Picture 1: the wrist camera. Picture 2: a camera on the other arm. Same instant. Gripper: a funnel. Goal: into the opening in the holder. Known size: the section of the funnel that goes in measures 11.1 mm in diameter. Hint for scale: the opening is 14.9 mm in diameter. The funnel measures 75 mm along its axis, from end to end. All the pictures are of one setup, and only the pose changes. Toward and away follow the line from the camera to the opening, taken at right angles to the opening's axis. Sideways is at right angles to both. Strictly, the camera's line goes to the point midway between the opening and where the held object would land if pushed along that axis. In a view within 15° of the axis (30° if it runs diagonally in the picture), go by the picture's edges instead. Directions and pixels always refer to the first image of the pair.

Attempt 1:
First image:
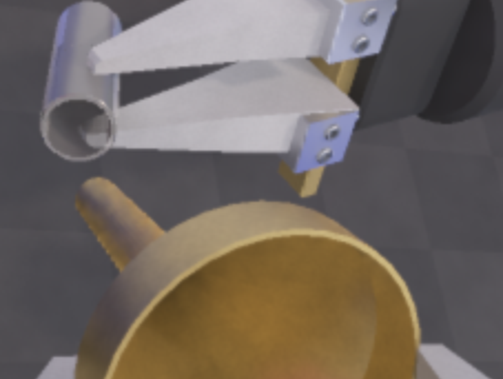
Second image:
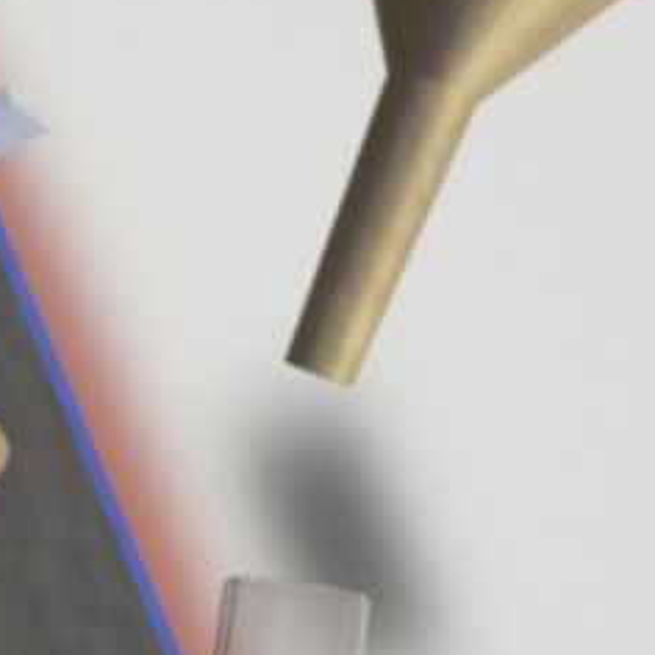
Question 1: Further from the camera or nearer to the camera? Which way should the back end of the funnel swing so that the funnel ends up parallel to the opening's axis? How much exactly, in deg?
further, 13 deg
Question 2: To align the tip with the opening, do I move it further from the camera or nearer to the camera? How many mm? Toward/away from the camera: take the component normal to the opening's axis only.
nearer, 1.2 mm
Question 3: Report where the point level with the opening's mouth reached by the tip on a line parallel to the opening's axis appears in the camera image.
[100, 135]

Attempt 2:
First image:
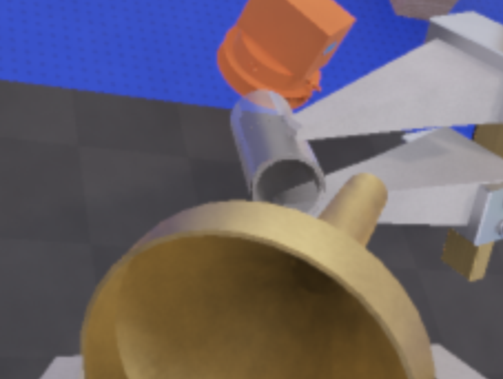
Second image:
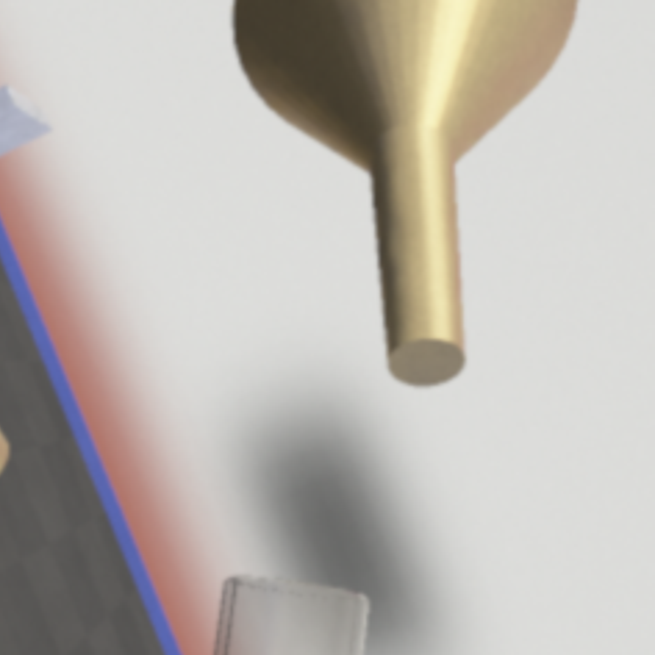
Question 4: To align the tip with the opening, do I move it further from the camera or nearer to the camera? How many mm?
further, 3.7 mm
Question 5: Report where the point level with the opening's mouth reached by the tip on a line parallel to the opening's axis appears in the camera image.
[339, 149]

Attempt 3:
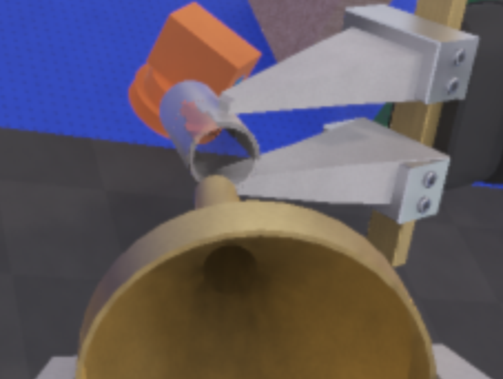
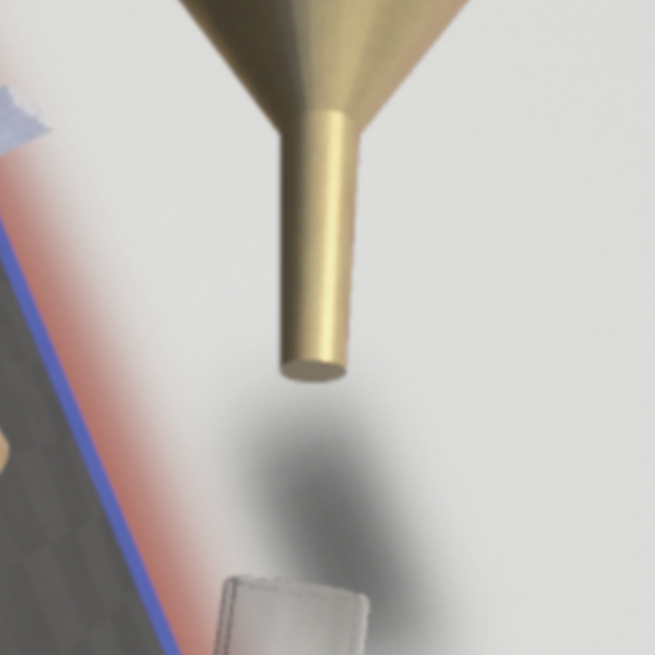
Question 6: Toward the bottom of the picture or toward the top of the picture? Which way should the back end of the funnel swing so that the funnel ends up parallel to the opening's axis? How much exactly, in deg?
up, 4 deg
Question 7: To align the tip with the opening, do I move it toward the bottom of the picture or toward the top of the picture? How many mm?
up, 0.1 mm
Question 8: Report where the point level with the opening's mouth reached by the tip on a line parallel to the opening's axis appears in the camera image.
[193, 159]
